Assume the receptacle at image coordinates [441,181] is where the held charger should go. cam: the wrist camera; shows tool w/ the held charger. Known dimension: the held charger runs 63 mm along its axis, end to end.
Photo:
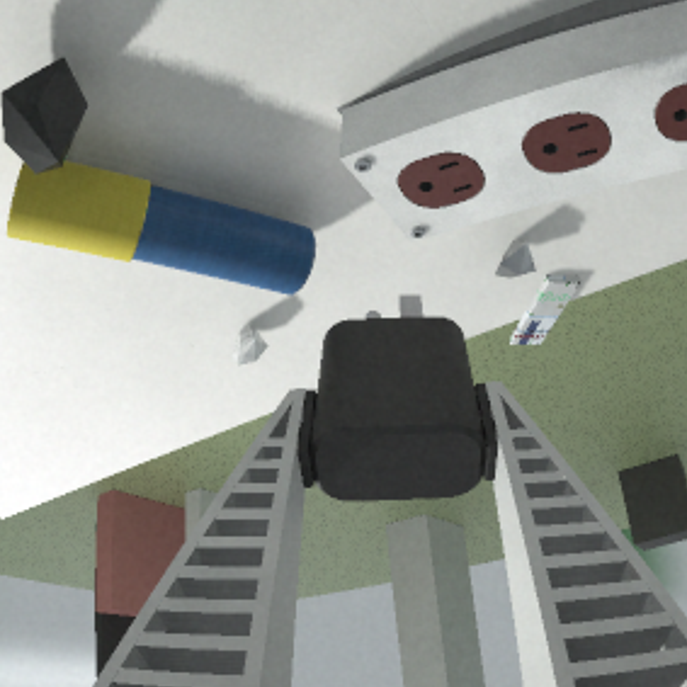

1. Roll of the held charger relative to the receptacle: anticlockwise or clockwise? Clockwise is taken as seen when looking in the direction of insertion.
Clockwise
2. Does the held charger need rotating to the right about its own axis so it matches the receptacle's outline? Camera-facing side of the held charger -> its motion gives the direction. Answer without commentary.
No
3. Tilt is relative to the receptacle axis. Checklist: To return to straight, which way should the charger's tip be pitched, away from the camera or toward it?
The tip should be pitched 29° toward the camera.
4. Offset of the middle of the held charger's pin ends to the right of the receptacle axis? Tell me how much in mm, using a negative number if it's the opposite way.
-17.0
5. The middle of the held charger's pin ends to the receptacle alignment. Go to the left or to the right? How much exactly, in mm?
Right, 17.0 mm
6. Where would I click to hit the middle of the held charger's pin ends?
(392, 315)
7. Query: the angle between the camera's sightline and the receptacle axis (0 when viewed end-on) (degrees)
48°
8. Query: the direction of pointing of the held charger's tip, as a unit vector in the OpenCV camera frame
[-0.03, -0.62, 0.78]
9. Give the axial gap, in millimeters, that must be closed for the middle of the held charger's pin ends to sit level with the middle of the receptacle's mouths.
52.0 mm
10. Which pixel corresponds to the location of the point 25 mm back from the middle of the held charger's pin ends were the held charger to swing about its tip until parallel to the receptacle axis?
(394, 394)
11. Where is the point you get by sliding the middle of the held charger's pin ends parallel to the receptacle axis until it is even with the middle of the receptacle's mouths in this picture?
(391, 183)
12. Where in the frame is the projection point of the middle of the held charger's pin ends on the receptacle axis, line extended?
(450, 314)
